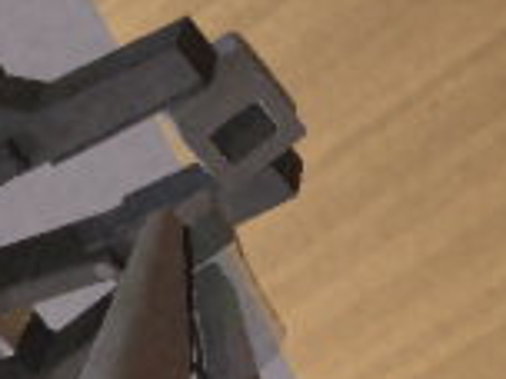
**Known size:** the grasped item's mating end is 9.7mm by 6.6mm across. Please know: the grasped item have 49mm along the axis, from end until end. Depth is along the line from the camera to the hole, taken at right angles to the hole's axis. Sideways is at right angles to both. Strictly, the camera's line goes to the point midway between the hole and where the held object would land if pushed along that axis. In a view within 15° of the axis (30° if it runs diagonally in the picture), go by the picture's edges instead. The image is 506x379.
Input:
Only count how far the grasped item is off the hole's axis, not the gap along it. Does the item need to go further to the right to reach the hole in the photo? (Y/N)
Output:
Y
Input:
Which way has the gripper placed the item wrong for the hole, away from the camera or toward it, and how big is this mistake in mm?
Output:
Away from the camera, 3.0 mm.
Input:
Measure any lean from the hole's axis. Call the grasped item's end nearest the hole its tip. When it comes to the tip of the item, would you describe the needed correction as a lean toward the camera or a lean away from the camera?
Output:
Toward
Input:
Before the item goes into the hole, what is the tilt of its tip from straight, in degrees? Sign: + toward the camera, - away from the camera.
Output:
-5°
